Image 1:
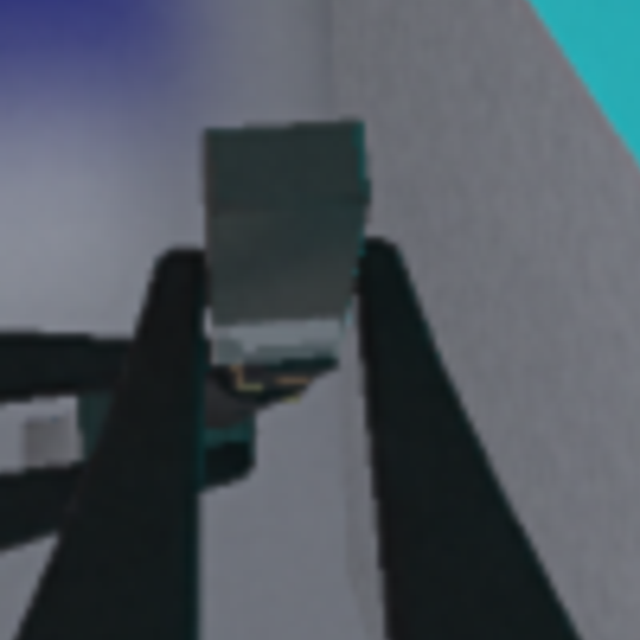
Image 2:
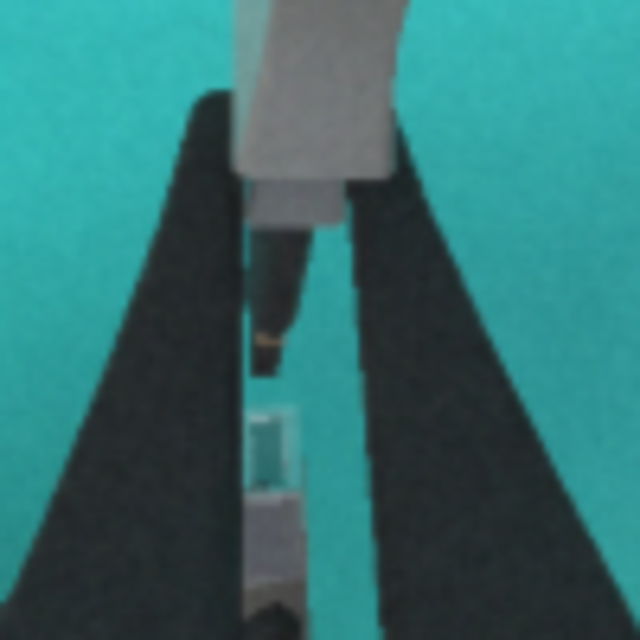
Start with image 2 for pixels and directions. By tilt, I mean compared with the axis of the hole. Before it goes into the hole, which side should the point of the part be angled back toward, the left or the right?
It should be angled back toward the right.
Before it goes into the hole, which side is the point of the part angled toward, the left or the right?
It's angled toward the left.
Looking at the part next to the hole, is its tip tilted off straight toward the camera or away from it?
Its tip is tilted off away from the camera.
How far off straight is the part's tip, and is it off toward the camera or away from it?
17.4°, away from the camera
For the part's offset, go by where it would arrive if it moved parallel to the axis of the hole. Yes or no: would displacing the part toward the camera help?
Yes
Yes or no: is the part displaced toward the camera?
No
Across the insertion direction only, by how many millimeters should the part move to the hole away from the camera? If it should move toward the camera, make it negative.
-3 mm
